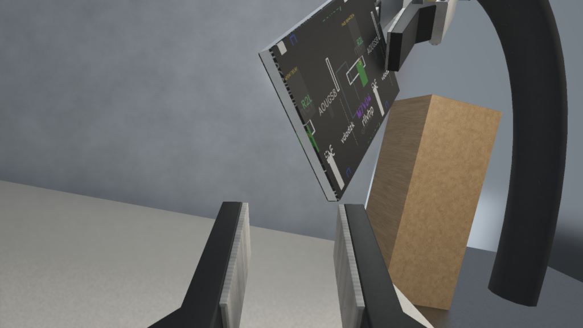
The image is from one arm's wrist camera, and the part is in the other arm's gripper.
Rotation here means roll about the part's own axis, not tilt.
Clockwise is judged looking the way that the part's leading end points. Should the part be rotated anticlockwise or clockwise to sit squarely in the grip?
Anticlockwise
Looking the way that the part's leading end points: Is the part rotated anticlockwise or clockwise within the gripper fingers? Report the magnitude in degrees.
21° clockwise
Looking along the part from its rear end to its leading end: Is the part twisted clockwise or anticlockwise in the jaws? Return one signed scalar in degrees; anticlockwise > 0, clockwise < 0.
-21
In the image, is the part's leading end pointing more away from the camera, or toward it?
Toward
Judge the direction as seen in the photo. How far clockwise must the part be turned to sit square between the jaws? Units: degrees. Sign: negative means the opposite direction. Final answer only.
21
